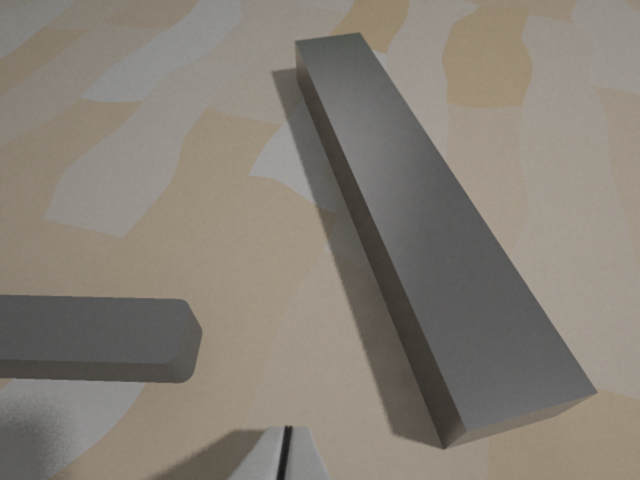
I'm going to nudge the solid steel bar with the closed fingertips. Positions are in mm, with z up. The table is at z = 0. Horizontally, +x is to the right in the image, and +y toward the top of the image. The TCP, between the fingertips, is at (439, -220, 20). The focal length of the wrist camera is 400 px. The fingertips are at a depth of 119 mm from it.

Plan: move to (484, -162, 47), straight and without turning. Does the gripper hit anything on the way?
No.

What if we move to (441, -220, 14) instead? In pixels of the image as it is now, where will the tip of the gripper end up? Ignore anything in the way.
(296, 436)

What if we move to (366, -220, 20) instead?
(45, 432)
